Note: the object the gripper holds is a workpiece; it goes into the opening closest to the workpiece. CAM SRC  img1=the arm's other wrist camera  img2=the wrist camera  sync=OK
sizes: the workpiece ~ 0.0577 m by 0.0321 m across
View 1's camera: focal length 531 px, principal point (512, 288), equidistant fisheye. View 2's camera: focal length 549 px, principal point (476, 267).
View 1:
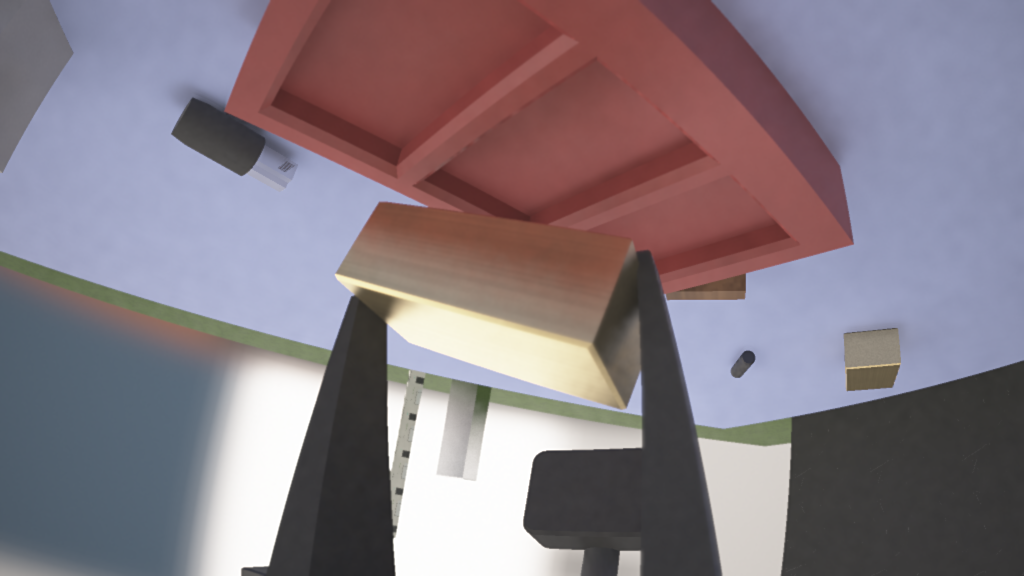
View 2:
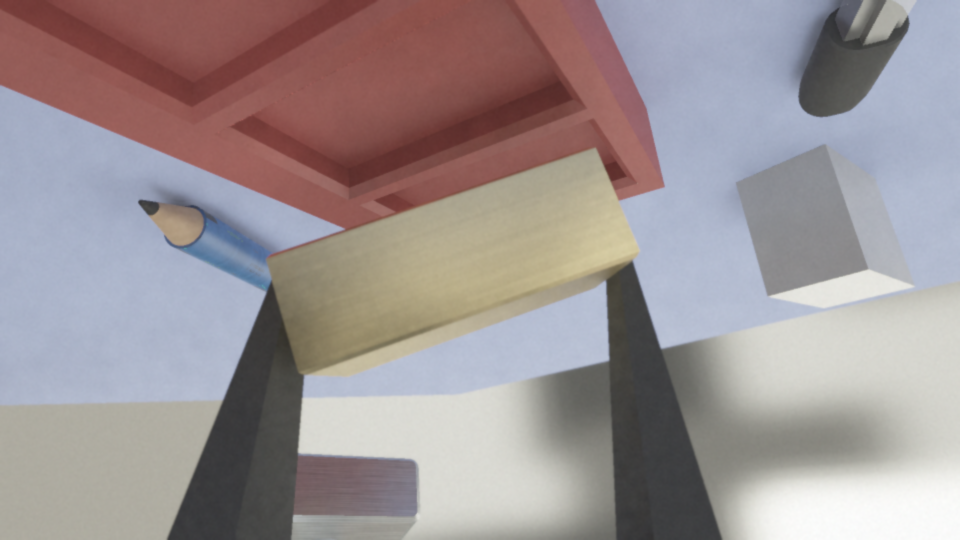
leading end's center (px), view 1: (516, 259)
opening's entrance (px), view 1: (553, 173)
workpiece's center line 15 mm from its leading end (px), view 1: (487, 320)
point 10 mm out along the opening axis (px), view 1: (548, 209)
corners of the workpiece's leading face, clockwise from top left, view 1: (384, 201), (630, 238), (653, 321), (445, 273)
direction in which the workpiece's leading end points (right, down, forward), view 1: [0.40, -0.84, 0.36]
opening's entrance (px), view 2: (404, 121)
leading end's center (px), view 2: (438, 224)
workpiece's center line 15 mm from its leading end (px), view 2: (464, 296)
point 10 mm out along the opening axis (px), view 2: (407, 164)
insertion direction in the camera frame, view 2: [-0.10, -0.94, 0.31]
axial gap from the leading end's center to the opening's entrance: 22.9 mm
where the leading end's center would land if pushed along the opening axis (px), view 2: (429, 123)
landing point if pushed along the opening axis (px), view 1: (530, 171)
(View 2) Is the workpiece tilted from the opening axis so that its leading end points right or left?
left
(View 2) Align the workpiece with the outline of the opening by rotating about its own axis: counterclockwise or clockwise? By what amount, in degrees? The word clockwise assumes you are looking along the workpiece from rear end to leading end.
28° counterclockwise
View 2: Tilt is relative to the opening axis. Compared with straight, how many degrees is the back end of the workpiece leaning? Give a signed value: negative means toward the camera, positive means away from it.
+6°
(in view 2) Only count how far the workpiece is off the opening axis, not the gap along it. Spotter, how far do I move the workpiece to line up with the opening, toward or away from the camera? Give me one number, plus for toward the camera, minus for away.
+1.3 mm
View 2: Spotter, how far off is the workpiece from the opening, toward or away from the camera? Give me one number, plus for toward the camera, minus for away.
-1.3 mm
